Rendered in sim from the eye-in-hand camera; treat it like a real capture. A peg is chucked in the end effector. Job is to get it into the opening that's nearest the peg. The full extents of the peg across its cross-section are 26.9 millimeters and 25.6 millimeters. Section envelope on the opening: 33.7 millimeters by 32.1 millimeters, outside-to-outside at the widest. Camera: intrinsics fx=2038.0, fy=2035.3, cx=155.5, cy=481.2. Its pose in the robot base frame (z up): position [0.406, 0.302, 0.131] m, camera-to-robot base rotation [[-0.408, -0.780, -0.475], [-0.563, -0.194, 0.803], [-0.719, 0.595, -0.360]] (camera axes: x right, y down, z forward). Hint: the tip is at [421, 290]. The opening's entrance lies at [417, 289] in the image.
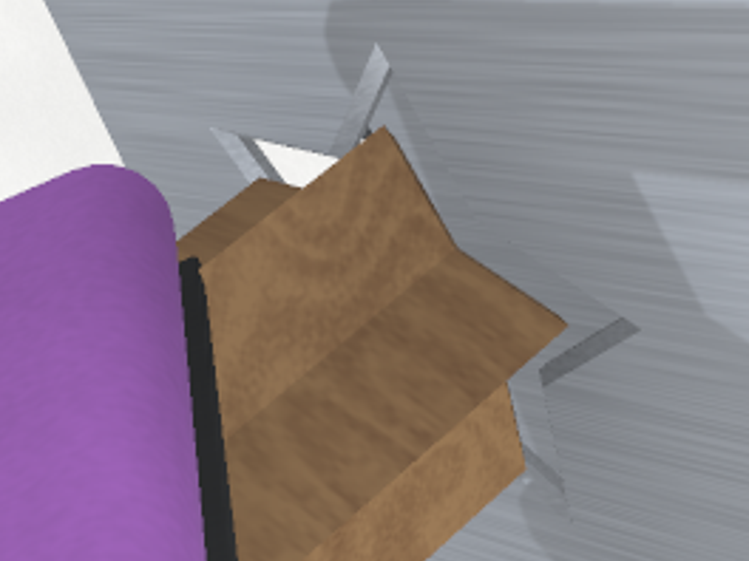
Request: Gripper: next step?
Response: It's lined up and straight, so slide it straight in.
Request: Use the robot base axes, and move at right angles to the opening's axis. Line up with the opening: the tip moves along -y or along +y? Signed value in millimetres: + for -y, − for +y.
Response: -1
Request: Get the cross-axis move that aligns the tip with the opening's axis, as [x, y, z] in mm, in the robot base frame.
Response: [-0.2, 0.6, 0.0]
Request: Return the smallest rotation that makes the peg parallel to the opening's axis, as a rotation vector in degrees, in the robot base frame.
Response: [0, 0, 0]
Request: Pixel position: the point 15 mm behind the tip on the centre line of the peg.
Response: [262, 423]
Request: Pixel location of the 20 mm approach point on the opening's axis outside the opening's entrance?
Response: [203, 468]
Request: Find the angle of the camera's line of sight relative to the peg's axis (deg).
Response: 60 degrees
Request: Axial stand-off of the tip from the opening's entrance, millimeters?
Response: 0 mm
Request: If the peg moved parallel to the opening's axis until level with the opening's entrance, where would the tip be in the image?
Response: [423, 288]
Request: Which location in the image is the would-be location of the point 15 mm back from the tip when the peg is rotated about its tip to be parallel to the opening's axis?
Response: [262, 423]
